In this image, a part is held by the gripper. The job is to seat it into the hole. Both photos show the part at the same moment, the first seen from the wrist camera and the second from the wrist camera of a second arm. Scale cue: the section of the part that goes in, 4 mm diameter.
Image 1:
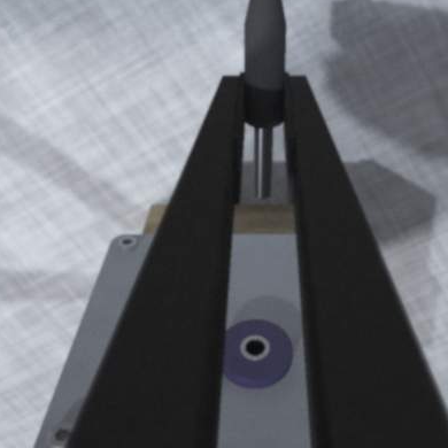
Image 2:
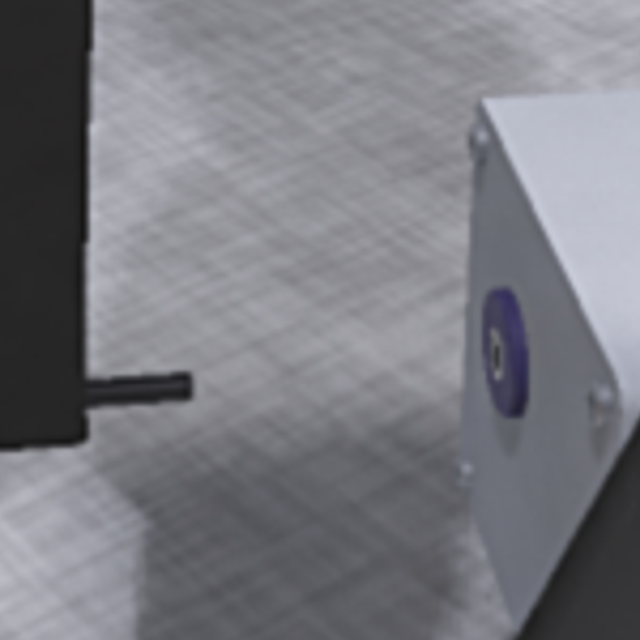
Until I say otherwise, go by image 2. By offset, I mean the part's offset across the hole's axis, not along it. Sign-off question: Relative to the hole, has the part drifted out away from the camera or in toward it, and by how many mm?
Out away from the camera, 2 mm
